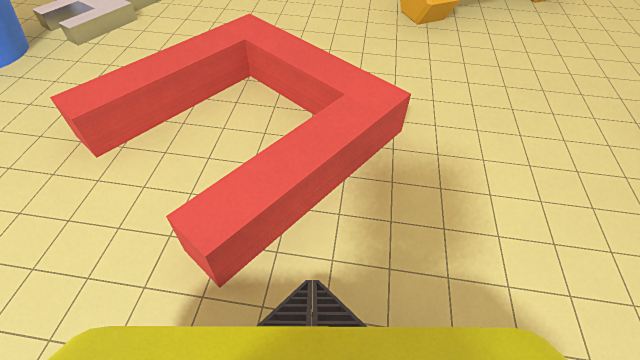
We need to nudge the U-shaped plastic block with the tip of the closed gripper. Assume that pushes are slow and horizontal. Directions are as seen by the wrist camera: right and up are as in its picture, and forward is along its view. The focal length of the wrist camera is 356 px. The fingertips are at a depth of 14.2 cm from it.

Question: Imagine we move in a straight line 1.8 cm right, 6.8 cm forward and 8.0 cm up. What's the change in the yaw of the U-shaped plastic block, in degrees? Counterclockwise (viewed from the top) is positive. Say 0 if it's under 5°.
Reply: 16

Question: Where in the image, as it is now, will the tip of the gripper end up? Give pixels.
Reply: [344, 118]

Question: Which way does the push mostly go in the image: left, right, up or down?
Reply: up

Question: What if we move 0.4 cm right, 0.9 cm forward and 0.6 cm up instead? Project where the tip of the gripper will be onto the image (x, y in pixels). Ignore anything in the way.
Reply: [323, 269]

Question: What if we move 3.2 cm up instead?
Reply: [312, 208]
